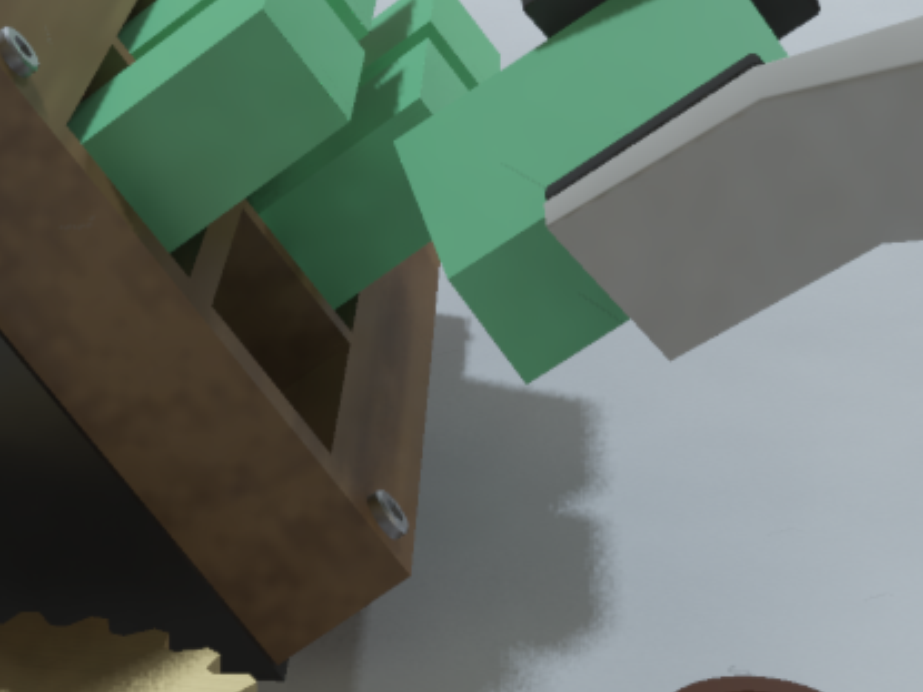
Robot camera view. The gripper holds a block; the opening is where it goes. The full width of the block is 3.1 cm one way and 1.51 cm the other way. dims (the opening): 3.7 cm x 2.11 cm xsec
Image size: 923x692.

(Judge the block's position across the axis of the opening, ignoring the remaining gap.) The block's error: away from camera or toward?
Toward the camera.
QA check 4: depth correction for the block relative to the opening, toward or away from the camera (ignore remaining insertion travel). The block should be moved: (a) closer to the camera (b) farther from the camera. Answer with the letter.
b
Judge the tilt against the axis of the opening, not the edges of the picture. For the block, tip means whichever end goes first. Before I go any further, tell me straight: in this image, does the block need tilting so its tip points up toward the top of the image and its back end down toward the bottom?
No
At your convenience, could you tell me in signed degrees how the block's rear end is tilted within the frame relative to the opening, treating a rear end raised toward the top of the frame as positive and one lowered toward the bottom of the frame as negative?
-2°
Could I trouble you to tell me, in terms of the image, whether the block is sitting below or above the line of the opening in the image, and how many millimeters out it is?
Below, 5 mm
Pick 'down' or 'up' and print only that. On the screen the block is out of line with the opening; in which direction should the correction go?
up
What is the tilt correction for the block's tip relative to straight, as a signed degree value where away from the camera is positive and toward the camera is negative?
+5°
